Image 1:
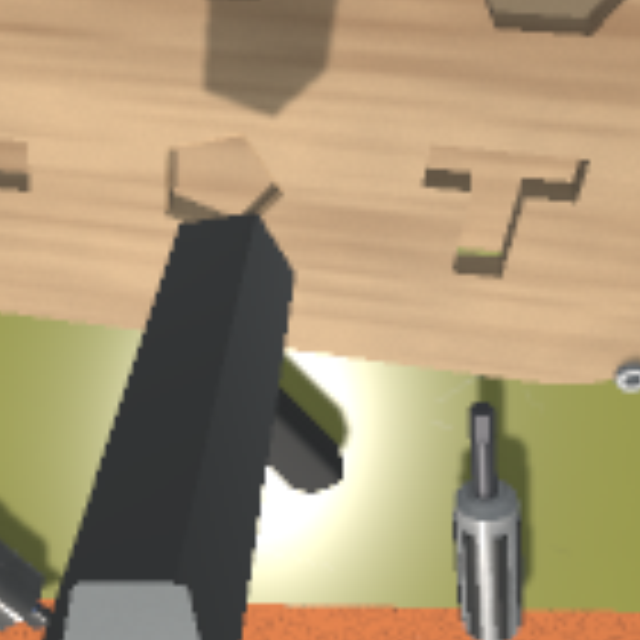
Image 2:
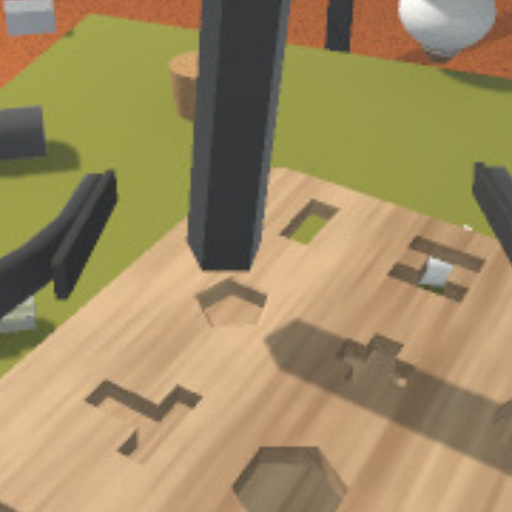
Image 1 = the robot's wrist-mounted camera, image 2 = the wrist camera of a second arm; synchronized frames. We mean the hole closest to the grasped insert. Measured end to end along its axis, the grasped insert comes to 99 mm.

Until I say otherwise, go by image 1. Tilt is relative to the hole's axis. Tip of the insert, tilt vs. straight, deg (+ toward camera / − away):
-4°
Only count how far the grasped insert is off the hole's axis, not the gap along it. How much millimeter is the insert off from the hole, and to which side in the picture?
5.3 mm to the right
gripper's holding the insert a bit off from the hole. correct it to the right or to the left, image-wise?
to the left
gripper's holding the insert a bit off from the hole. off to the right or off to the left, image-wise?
to the right
